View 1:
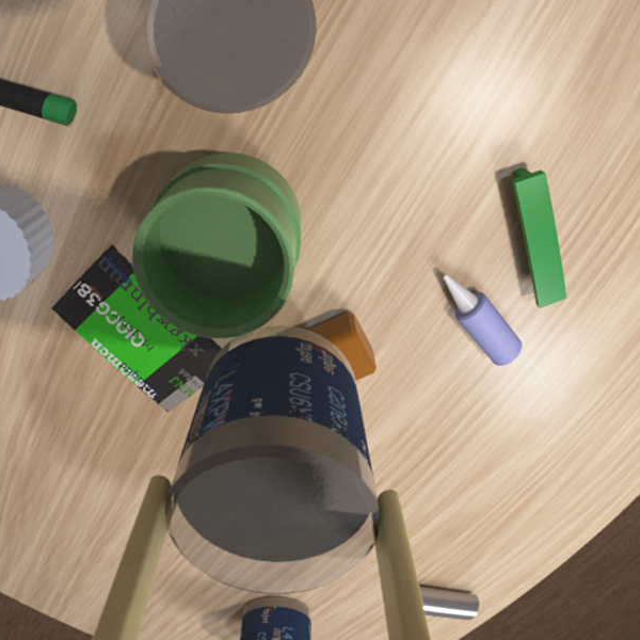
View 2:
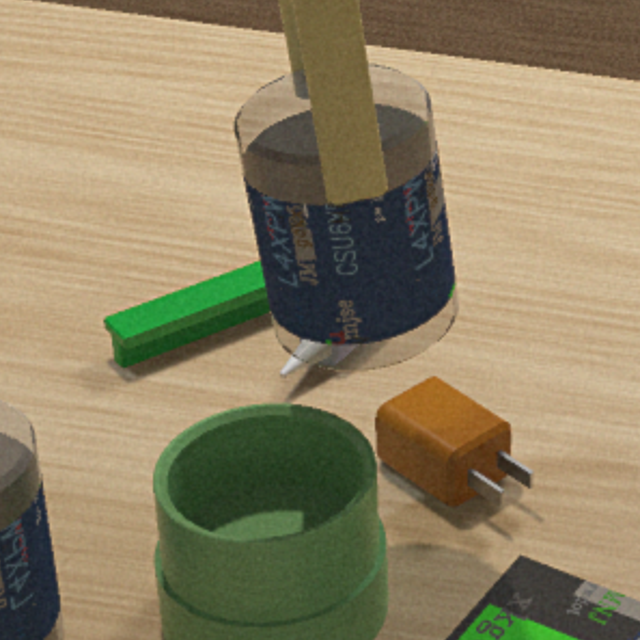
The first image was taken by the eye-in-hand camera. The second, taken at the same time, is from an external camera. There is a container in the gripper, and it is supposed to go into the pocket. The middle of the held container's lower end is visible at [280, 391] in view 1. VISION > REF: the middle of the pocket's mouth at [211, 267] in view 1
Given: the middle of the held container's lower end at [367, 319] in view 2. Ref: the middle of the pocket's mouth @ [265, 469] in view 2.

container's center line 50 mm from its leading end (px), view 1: [275, 481]
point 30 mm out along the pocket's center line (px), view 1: [195, 304]
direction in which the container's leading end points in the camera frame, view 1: [0.02, -0.23, 0.97]
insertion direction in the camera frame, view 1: [0.04, -0.33, 0.94]
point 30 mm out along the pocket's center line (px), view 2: [259, 382]
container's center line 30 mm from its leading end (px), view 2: [353, 232]
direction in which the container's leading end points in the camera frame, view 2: [0.04, 0.83, 0.56]
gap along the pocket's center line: 26 mm
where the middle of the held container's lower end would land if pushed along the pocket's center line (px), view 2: [370, 391]
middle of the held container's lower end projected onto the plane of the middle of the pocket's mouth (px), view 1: [283, 352]

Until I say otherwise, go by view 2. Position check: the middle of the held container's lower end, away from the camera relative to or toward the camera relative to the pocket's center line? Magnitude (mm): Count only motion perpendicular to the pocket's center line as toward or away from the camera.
away, 33 mm

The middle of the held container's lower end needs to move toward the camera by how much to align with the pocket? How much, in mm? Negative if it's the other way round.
+33

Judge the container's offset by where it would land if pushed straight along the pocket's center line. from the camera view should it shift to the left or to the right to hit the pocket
to the left

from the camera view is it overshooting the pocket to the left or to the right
to the right

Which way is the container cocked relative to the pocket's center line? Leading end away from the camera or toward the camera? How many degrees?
0°

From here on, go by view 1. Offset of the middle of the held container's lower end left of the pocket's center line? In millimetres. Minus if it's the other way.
-34

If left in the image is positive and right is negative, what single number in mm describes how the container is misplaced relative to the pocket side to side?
-34 mm
